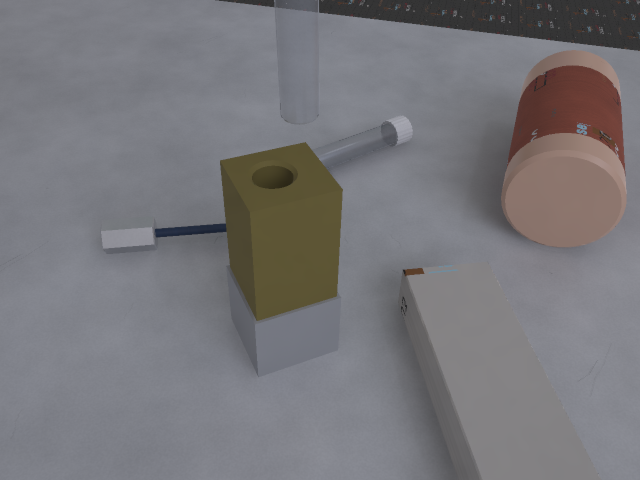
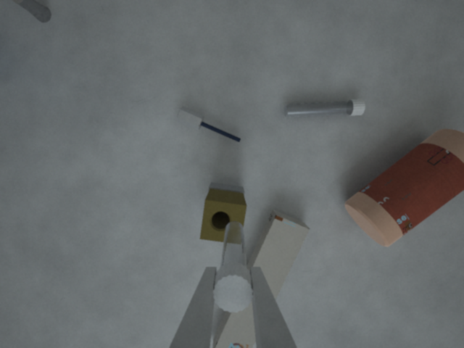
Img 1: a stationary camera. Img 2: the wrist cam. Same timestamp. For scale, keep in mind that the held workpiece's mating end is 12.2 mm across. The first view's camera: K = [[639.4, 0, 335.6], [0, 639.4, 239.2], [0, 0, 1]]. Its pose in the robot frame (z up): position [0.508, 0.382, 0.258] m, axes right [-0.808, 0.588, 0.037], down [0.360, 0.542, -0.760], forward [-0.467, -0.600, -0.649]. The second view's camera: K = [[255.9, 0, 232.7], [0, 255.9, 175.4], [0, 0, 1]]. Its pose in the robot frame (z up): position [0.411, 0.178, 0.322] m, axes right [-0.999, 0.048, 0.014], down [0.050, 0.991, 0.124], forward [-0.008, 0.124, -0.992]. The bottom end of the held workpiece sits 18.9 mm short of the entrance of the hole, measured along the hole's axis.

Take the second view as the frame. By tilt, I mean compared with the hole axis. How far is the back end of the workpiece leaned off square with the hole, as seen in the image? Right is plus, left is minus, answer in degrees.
-2°
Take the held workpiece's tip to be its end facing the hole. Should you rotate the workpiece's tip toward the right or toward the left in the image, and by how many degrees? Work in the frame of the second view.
Toward the left, 2°
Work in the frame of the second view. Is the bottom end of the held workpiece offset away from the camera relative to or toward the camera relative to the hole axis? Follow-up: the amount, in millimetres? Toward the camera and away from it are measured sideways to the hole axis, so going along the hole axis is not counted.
0.1 mm away
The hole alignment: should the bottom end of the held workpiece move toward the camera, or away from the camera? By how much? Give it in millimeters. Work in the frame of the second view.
0.1 mm toward
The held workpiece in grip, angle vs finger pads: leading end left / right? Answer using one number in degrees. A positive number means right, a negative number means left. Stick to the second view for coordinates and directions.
1
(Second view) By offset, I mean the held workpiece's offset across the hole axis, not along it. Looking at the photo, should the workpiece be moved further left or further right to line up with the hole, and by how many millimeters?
Further left, 9.9 mm
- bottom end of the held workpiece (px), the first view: [299, 115]
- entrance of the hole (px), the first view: [272, 174]
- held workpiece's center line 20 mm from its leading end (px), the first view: [298, 54]
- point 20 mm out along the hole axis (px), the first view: [271, 119]
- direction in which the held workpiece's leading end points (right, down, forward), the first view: [-0.01, 0.75, 0.66]
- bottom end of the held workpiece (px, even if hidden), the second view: [234, 229]
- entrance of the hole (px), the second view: [220, 220]
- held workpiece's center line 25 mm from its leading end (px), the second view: [234, 244]
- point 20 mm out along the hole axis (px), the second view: [219, 229]
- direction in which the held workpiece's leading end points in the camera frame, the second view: [0.01, -0.12, 0.99]
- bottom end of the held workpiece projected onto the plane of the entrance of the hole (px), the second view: [234, 221]
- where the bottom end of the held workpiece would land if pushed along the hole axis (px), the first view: [299, 166]
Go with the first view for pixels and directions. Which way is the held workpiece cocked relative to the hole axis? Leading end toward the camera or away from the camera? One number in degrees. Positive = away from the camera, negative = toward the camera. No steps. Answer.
1
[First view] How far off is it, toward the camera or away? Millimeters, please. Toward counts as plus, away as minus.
-4.5 mm
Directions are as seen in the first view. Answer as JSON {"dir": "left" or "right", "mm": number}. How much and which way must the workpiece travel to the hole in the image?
{"dir": "left", "mm": 8.8}
